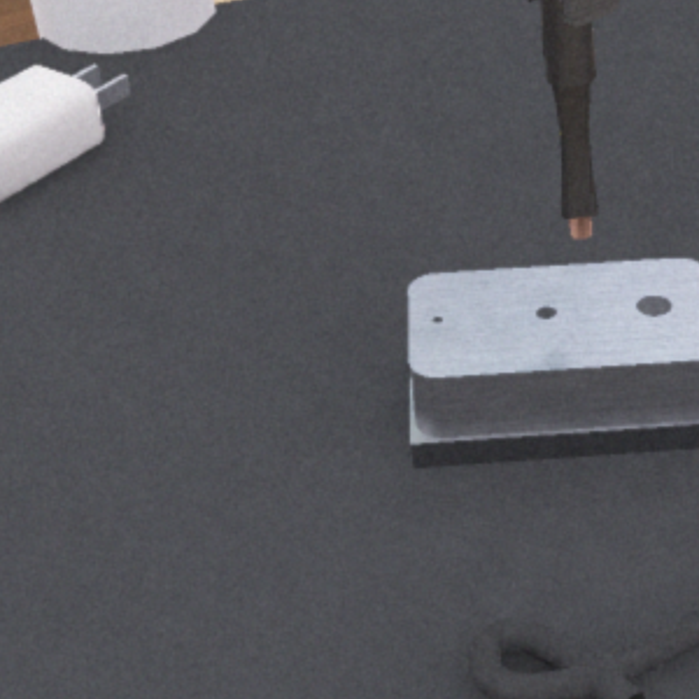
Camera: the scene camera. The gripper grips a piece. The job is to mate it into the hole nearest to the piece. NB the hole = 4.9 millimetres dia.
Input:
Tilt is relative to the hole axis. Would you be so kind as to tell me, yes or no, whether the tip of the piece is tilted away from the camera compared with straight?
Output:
No

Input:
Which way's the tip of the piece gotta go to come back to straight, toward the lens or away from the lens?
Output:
Away
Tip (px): (581, 234)
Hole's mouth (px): (546, 312)
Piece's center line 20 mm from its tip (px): (575, 151)
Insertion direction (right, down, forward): [0.02, 0.77, 0.63]
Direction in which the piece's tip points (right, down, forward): [0.06, 0.81, 0.58]
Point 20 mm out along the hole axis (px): (543, 239)
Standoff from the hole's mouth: 21.7 mm
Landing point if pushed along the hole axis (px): (582, 314)
